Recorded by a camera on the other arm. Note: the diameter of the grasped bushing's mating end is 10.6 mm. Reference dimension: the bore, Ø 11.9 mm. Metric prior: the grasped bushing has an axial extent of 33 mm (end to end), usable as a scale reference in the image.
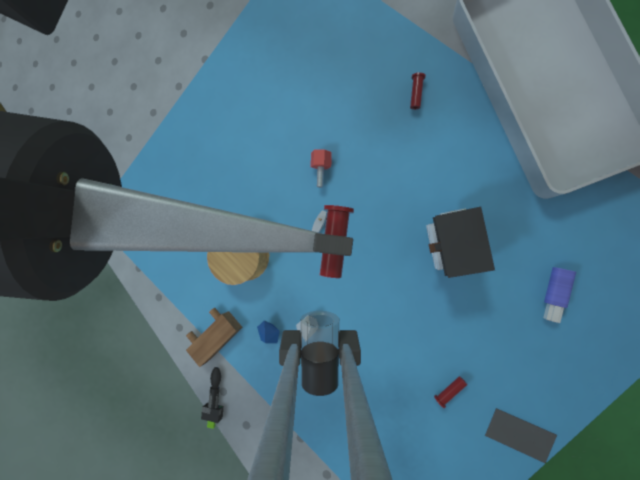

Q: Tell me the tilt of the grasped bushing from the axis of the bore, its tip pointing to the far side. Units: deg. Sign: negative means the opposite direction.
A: -12

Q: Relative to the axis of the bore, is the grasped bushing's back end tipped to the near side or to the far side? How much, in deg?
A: far side, 12°

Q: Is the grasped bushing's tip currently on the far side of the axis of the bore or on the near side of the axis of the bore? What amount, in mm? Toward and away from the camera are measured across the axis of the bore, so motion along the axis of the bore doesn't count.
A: far side, 12 mm

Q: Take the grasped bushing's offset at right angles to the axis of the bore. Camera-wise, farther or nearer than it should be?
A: Farther

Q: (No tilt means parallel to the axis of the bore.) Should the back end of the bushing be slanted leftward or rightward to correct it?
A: It should be slanted leftward.

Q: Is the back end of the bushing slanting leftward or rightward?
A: It slants rightward.
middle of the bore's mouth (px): (319, 319)
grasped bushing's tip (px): (330, 276)
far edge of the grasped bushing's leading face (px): (330, 274)
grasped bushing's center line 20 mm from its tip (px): (335, 234)
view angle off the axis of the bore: 63°
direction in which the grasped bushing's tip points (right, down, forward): [-0.12, 0.99, 0.02]
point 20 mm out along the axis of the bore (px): (319, 277)
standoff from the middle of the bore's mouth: 16 mm
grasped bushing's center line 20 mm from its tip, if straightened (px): (330, 235)
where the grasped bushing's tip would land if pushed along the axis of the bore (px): (330, 307)
